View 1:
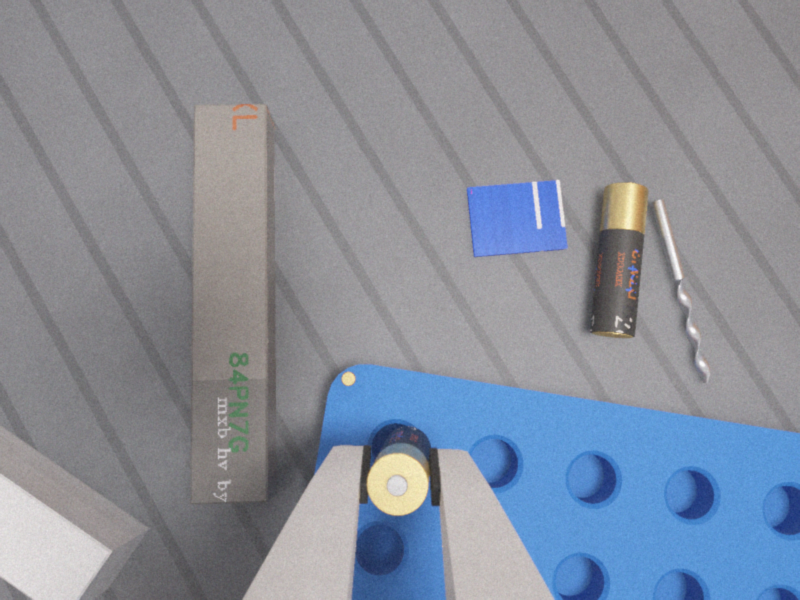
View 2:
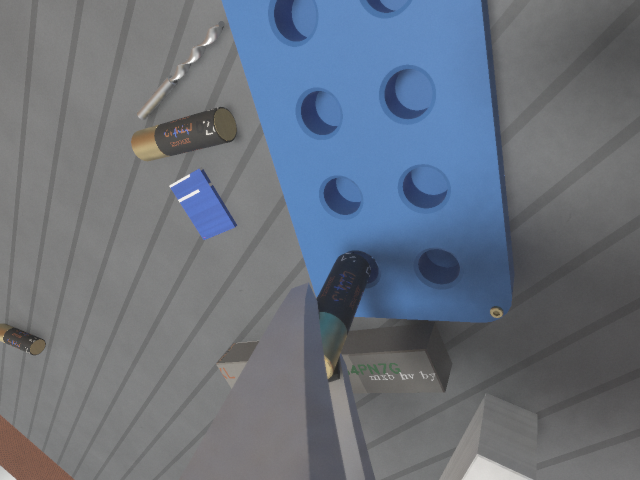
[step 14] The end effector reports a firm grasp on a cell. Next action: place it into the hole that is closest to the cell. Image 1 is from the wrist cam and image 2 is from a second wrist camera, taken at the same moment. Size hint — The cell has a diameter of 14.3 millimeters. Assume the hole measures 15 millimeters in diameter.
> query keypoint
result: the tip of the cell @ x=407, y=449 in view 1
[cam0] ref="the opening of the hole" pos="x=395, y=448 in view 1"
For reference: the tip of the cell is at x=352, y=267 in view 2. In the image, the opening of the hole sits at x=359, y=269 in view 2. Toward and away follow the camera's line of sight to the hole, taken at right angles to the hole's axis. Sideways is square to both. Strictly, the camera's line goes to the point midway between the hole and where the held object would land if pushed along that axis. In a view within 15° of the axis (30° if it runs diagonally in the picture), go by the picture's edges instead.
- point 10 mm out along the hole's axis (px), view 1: x=396, y=450
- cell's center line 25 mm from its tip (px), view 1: x=403, y=464
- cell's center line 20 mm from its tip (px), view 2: x=338, y=300
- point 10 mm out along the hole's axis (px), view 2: x=350, y=283
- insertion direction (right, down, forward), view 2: [0.41, -0.47, 0.78]
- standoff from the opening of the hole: 4 mm
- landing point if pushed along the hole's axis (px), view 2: x=356, y=262
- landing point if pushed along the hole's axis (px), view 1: x=407, y=448

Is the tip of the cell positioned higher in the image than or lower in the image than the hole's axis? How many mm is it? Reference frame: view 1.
0 mm

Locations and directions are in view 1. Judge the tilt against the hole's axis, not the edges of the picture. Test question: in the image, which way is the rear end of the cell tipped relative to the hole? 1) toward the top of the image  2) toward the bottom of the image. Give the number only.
2

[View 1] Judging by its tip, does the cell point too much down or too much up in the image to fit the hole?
up

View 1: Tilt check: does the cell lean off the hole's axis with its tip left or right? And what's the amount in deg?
5 degrees right

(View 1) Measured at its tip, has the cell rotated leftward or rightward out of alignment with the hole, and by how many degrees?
Rightward, 5°

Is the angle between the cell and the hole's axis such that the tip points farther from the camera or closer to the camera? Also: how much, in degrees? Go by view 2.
0 degrees
